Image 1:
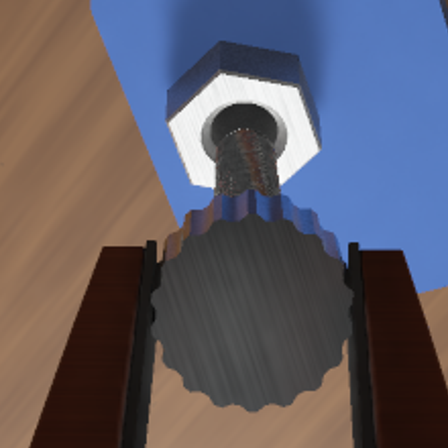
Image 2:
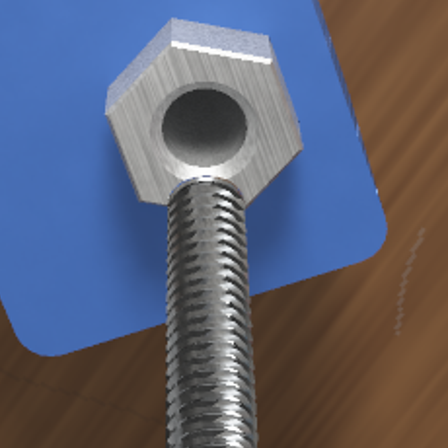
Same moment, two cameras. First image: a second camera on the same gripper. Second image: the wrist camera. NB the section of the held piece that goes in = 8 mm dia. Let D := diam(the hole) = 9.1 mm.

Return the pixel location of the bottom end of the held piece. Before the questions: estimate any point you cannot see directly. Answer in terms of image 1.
(245, 157)
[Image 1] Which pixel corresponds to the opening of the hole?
(244, 136)
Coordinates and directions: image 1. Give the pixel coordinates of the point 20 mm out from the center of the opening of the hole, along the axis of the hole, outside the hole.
(245, 229)
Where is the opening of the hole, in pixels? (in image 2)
(204, 133)
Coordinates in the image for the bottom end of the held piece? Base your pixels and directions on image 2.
(205, 201)
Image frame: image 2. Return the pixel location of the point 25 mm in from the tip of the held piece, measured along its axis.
(210, 406)
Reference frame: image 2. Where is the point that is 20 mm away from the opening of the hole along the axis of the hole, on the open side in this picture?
(207, 217)
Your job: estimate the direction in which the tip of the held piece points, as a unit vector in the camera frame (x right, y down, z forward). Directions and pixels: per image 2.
[-0.02, -0.58, 0.81]
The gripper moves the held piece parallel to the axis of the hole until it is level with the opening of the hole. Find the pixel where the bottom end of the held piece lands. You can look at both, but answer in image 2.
(204, 161)
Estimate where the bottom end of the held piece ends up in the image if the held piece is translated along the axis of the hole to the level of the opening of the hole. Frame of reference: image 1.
(244, 115)
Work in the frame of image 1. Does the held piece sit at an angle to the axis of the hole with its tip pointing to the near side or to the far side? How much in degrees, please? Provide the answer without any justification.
Far side, 19.2°
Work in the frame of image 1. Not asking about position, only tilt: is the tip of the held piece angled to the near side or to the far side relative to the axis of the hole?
Far side
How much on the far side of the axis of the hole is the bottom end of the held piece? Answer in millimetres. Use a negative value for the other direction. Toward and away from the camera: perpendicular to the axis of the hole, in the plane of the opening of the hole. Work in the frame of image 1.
-3.3
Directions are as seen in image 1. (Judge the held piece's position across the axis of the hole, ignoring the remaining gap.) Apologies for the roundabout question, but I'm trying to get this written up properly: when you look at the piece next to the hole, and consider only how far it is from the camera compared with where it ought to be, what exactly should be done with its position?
Move it farther from the camera
